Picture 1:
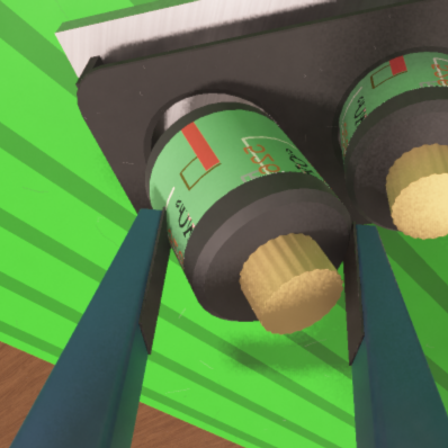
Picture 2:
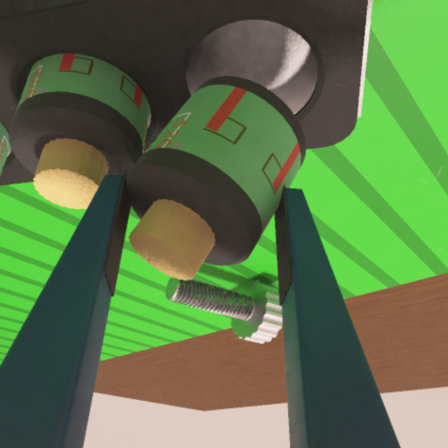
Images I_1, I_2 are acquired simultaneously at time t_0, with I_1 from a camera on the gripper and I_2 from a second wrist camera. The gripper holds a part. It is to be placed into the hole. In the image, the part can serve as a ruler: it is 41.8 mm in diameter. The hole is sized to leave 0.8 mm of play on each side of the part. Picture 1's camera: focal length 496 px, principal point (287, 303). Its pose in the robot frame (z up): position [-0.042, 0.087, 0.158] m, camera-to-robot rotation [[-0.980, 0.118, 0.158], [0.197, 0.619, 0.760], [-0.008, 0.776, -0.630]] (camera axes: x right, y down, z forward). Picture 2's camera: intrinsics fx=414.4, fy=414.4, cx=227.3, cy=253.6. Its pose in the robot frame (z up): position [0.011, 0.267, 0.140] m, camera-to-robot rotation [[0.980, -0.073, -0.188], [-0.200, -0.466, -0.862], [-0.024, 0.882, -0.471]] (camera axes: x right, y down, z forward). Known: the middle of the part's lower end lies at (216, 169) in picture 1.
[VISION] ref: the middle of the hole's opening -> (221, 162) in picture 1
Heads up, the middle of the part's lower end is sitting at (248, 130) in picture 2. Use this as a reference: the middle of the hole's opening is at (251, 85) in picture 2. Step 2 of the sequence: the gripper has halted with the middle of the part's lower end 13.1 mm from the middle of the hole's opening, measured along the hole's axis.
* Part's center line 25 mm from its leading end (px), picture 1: (251, 223)
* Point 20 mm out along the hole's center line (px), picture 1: (214, 203)
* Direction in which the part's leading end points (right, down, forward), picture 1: [-0.44, -0.71, 0.55]
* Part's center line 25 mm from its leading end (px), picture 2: (212, 183)
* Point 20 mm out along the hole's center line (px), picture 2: (251, 130)
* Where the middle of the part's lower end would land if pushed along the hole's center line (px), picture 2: (249, 102)
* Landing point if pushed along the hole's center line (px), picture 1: (220, 142)

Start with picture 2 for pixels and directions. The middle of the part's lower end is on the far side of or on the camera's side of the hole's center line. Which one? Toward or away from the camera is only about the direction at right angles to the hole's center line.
Far side

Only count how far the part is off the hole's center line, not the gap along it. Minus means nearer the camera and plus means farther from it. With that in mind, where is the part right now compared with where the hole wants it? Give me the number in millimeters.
+6.8 mm

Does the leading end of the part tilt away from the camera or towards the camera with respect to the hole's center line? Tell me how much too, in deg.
2° away

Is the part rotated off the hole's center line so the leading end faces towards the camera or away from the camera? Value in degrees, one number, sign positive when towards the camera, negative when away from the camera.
-2

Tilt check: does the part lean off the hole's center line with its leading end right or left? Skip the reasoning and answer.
Right

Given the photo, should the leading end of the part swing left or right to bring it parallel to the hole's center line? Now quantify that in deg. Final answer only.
26° left
